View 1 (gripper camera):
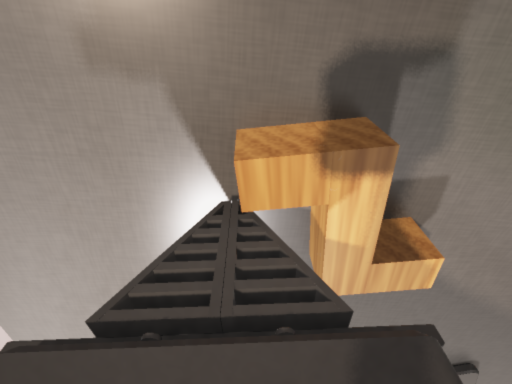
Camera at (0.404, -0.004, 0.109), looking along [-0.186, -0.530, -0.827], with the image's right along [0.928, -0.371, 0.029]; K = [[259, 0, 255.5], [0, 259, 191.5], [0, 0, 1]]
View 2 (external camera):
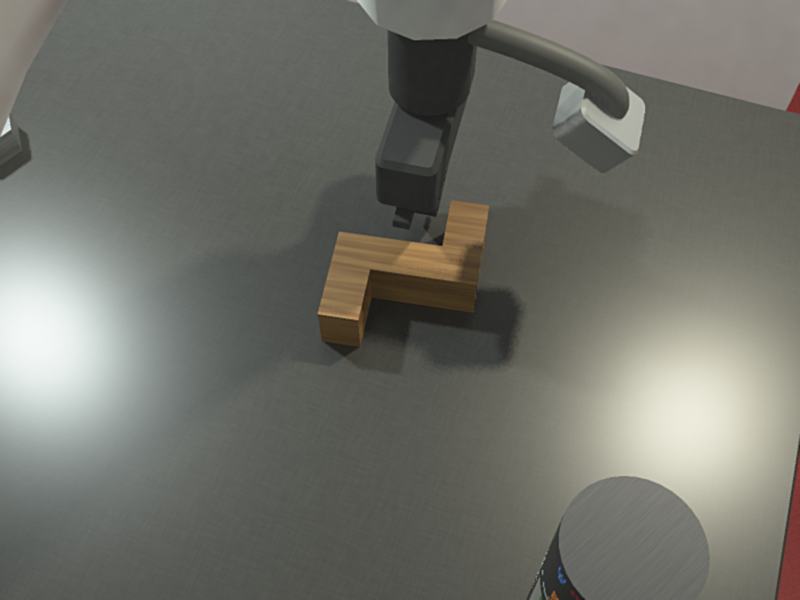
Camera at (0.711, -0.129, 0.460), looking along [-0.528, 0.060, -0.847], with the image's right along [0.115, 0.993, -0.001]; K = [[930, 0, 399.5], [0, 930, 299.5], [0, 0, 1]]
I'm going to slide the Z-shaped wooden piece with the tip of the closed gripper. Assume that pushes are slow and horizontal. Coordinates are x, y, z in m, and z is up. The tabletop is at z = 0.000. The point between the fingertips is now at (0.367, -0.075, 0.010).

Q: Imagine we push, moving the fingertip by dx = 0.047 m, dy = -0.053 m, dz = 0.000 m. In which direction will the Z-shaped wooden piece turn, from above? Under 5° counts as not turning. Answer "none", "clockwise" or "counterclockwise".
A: counterclockwise

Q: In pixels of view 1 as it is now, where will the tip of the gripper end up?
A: (348, 255)

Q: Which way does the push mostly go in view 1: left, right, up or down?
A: right

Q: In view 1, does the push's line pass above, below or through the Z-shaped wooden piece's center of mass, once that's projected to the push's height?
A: Below it

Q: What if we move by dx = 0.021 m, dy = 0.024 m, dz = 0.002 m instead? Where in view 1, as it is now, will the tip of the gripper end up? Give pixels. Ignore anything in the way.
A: (255, 159)

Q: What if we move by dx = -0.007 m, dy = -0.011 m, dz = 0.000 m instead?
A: (229, 233)
